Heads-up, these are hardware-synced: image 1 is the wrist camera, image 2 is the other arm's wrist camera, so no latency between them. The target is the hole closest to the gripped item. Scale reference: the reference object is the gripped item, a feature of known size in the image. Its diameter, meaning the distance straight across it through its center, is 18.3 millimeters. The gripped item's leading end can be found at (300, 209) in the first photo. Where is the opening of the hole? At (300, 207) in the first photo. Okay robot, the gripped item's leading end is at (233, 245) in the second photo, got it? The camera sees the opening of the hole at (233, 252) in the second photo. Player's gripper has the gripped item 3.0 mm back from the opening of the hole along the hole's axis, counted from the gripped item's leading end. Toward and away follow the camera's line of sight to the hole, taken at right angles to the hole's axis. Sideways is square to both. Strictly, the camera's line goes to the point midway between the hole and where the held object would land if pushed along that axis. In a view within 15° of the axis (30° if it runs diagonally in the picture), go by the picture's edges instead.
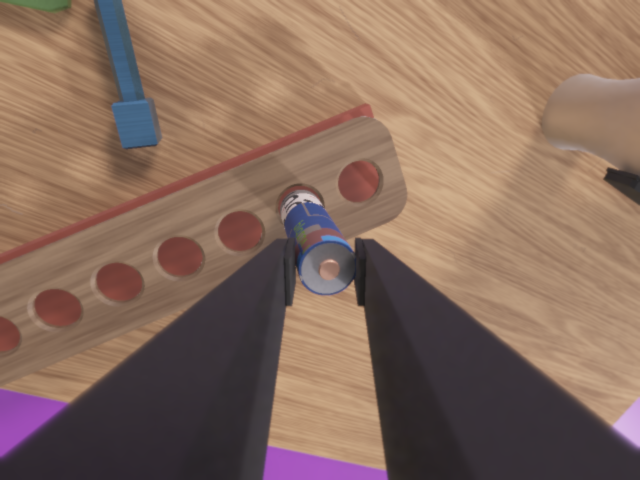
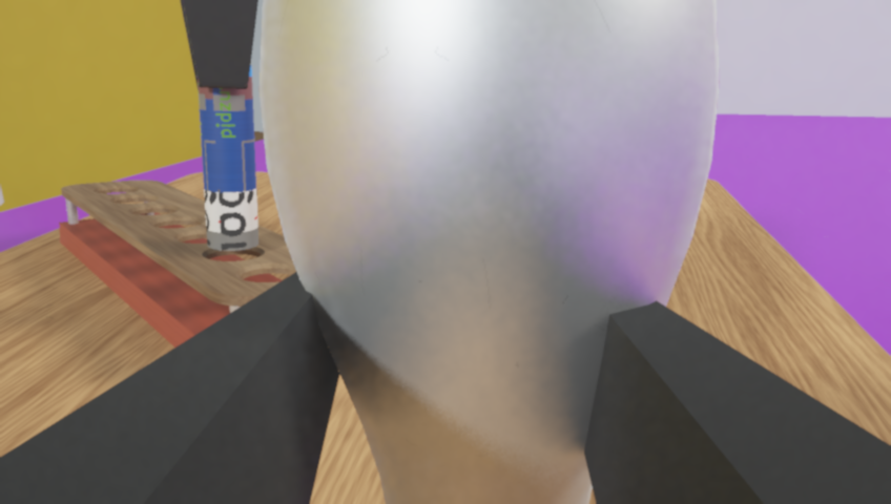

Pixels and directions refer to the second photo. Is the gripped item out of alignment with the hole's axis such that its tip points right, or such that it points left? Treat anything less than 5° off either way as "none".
none
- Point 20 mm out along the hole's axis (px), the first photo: (306, 221)
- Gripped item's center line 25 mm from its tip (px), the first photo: (308, 227)
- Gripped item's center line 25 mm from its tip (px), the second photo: (230, 178)
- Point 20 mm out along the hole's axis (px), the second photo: (231, 200)
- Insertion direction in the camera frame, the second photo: [-0.04, 0.96, 0.27]
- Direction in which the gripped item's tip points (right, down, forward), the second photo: [-0.03, 0.96, 0.27]
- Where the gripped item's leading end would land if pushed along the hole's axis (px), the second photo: (233, 252)
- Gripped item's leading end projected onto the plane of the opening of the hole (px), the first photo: (299, 207)

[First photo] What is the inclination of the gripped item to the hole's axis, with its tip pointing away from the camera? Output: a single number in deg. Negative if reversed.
0
